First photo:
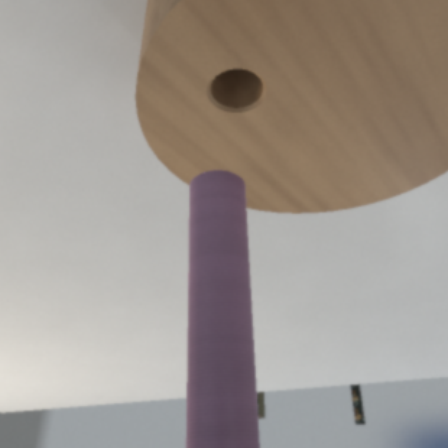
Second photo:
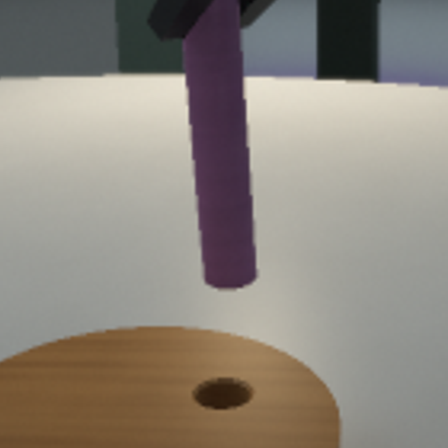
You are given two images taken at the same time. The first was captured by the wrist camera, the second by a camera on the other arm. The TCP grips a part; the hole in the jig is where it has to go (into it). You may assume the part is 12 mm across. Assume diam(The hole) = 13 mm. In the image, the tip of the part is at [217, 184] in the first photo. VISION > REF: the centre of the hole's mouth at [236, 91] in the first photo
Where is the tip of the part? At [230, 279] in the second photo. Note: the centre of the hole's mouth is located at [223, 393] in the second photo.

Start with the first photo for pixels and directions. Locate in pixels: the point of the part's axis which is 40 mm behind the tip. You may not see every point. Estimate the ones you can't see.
[221, 377]
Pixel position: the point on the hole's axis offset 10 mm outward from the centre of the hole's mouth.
[237, 122]
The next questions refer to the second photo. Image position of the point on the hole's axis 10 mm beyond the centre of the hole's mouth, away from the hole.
[221, 355]
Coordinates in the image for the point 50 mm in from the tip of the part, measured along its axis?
[213, 58]
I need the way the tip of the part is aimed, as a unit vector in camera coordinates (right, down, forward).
[0.06, 0.85, 0.53]
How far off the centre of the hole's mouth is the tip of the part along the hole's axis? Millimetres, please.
27 mm
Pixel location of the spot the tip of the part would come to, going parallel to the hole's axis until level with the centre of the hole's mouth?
[234, 385]
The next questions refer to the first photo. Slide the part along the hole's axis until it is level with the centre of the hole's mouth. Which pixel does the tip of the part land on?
[218, 92]
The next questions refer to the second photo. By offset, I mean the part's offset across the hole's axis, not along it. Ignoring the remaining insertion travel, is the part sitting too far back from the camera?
Yes.
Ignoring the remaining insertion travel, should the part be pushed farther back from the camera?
No.
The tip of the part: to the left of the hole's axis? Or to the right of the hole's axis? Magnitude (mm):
right, 3 mm
